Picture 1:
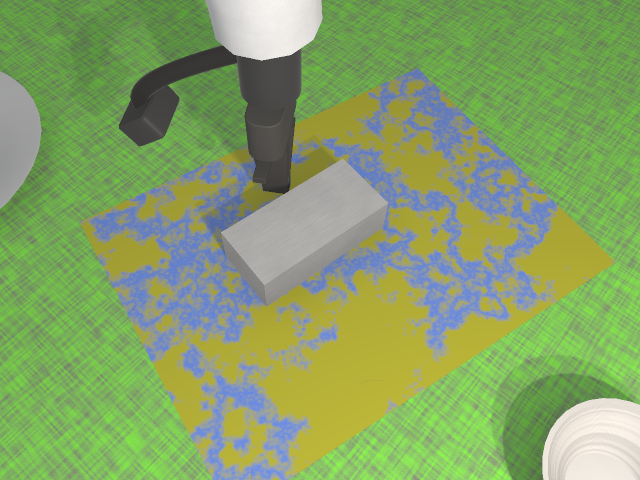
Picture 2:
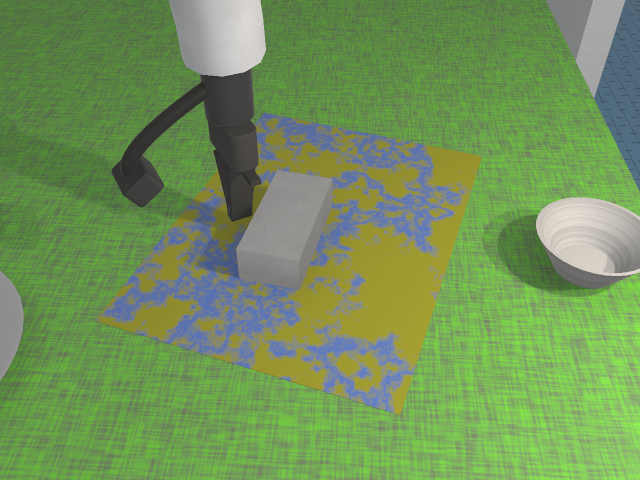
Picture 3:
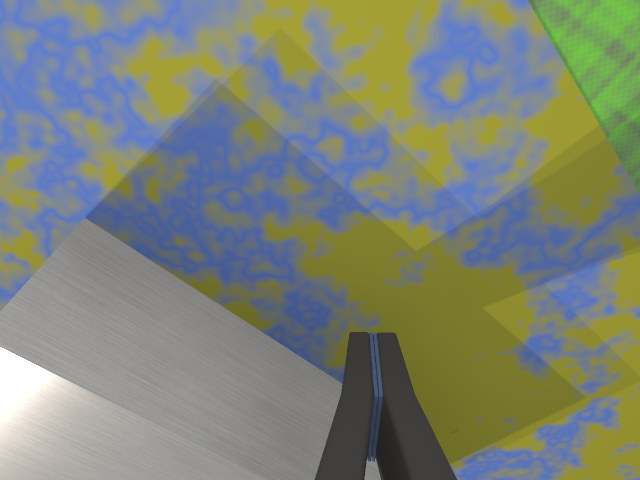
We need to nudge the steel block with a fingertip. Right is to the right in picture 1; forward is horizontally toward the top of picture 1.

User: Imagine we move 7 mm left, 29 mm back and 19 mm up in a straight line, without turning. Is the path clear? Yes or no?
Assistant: No
